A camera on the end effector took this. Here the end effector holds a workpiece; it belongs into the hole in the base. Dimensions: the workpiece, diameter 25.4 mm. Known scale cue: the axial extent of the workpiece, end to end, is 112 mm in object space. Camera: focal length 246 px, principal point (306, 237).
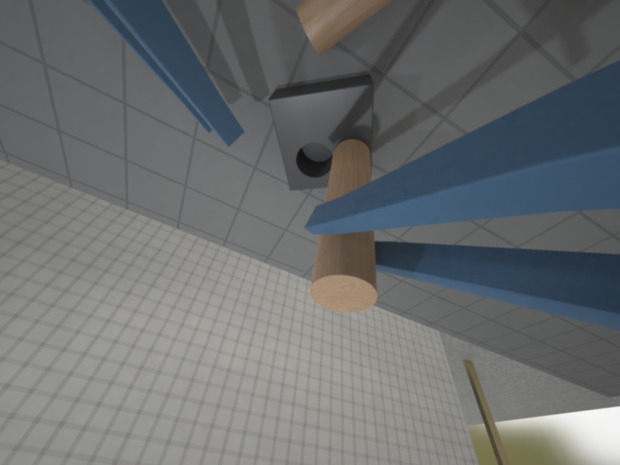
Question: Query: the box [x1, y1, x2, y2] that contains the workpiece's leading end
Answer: [333, 139, 369, 173]
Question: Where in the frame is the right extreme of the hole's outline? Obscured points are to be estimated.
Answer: (333, 161)
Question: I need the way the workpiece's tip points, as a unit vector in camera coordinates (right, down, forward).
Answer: [0.16, -0.70, 0.70]
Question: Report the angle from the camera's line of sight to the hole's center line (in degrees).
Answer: 27
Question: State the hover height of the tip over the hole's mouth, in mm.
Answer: 3.1
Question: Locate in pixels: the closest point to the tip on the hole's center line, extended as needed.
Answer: (314, 163)
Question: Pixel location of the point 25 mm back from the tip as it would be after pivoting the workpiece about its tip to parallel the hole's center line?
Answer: (352, 175)
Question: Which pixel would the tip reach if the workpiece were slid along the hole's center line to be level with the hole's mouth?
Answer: (351, 155)
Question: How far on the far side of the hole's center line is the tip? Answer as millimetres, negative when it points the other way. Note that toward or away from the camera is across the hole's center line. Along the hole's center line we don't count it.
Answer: -4.8
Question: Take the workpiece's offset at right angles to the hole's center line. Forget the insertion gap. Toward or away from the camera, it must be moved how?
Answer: Away from the camera
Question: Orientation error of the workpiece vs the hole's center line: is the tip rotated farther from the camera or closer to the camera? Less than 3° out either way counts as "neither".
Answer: neither
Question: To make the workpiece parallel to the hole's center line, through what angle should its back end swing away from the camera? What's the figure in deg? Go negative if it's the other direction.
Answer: -1
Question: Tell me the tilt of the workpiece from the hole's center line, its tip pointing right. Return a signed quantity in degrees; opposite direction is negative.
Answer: 4
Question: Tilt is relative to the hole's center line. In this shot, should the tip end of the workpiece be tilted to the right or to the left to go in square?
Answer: It should be tilted to the left.
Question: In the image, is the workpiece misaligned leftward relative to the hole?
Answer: No
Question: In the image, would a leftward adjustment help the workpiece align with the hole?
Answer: Yes
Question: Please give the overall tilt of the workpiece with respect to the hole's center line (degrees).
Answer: 4
